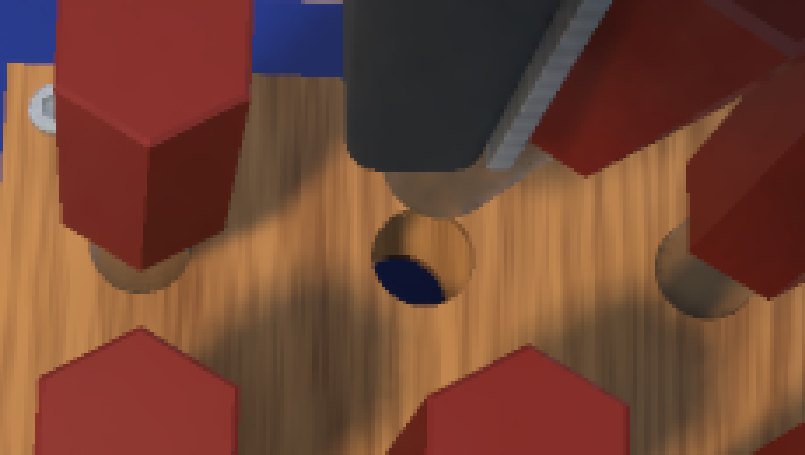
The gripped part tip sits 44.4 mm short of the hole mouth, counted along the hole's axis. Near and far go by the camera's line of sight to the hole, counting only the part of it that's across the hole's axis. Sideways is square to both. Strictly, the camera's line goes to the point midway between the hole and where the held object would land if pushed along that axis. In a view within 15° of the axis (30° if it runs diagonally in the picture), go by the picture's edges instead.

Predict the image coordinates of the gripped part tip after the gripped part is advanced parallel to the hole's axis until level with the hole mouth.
(371, 298)
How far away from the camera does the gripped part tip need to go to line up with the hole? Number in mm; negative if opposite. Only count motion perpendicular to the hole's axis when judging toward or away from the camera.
6.8
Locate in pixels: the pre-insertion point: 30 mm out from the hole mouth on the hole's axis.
(474, 163)
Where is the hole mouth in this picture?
(423, 256)
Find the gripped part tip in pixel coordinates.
(441, 157)
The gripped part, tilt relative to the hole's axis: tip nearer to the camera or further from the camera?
further
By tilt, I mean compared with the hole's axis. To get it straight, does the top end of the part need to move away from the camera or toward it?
Away
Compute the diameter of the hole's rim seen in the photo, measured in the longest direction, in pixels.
104
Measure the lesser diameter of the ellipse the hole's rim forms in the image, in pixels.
99
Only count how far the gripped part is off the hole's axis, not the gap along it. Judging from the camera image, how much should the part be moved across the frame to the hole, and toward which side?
2.9 mm toward the right
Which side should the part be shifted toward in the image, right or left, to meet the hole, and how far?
Right, 2.9 mm
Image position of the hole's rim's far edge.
(446, 212)
